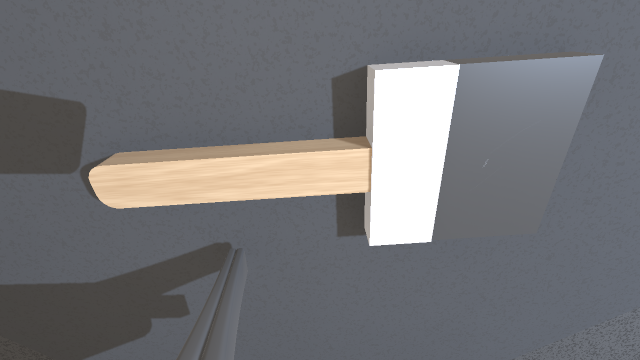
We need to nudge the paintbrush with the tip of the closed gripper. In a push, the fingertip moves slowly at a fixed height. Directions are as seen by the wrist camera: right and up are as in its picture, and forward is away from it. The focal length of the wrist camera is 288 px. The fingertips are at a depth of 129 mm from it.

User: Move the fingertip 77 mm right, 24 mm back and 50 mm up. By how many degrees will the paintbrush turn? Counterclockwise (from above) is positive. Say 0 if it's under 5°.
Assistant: 0

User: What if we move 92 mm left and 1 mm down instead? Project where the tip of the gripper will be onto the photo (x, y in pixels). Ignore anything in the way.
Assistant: (35, 261)

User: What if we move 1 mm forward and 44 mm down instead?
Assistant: (239, 354)

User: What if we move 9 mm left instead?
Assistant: (217, 259)
